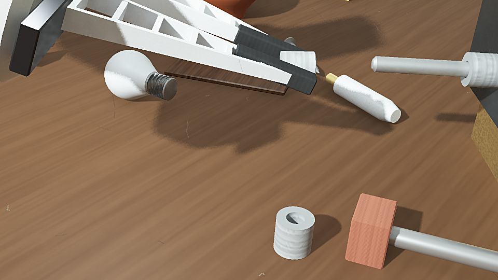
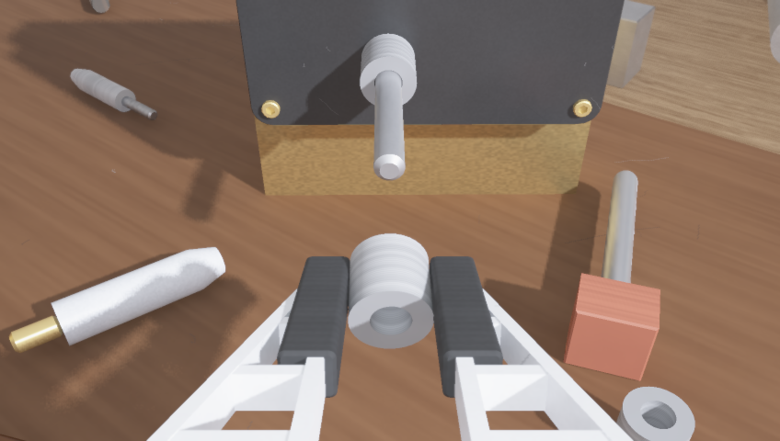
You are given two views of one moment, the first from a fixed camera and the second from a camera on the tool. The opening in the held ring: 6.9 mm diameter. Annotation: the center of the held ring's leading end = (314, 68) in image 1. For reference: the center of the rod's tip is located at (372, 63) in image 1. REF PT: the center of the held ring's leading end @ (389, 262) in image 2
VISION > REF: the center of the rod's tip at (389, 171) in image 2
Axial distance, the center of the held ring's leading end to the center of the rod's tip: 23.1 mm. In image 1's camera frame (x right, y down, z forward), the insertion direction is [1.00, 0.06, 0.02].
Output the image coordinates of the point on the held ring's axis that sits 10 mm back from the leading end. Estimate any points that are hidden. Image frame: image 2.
(390, 303)

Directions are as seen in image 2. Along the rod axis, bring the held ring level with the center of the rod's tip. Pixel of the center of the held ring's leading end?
(388, 186)

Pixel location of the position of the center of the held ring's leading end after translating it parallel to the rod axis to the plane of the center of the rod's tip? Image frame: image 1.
(370, 72)

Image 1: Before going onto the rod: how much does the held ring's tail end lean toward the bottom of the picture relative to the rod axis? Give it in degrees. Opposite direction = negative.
2

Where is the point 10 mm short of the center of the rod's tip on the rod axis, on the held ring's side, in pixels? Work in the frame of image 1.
(347, 62)

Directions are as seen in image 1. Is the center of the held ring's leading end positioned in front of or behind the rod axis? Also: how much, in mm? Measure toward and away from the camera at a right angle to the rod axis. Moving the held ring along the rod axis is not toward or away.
Behind, 2 mm

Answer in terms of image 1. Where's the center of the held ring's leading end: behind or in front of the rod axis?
Behind

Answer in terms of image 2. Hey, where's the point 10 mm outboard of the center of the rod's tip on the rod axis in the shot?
(389, 200)

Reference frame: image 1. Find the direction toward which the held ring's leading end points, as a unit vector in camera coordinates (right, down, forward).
[1.00, 0.02, 0.01]

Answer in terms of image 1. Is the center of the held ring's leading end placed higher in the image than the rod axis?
No

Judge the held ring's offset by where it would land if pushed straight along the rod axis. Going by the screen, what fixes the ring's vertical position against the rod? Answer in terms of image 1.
Bring it higher
